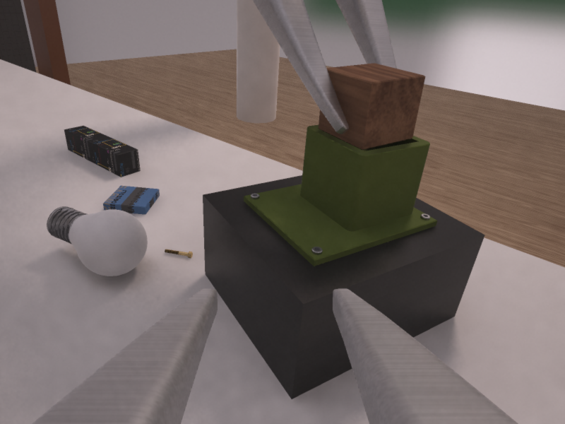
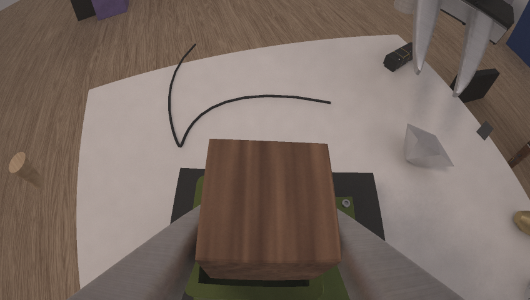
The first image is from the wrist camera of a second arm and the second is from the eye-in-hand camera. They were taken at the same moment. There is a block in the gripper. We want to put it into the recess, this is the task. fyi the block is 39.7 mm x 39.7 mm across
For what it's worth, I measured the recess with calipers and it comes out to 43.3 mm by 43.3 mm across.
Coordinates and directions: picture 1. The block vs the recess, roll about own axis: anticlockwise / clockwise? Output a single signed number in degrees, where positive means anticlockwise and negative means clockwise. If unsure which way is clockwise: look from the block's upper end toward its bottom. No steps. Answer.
1
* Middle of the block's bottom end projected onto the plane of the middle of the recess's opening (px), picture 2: (262, 233)
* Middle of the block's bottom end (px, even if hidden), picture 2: (262, 232)
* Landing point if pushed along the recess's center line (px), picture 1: (364, 135)
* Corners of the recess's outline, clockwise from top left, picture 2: (208, 186), (304, 188), (309, 286), (198, 283)
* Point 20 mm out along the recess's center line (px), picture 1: (372, 101)
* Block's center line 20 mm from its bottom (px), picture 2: (266, 215)
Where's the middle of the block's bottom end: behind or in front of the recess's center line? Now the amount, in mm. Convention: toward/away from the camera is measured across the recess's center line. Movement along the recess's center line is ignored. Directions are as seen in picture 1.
2.6 mm in front
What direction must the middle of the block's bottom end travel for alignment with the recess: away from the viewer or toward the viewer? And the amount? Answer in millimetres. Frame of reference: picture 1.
2.6 mm away
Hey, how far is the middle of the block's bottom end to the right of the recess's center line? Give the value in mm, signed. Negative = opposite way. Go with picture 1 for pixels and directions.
-1.7
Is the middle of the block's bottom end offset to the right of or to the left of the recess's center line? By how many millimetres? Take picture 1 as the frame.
1.7 mm left
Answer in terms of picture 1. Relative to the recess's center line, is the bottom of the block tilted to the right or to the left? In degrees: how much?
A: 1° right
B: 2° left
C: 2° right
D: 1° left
C
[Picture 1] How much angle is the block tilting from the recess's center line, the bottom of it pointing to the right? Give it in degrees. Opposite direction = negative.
2
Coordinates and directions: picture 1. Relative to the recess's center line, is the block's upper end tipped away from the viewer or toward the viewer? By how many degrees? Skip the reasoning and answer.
2° toward
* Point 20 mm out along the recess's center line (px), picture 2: (254, 217)
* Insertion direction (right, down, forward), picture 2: [-0.03, 0.57, 0.82]
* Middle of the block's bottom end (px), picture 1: (364, 133)
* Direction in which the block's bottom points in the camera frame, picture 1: [-0.03, 0.86, 0.51]
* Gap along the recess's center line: 0.9 mm
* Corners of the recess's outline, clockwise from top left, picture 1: (317, 128), (369, 121), (419, 141), (364, 151)
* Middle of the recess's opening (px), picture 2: (255, 234)
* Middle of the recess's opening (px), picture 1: (367, 134)
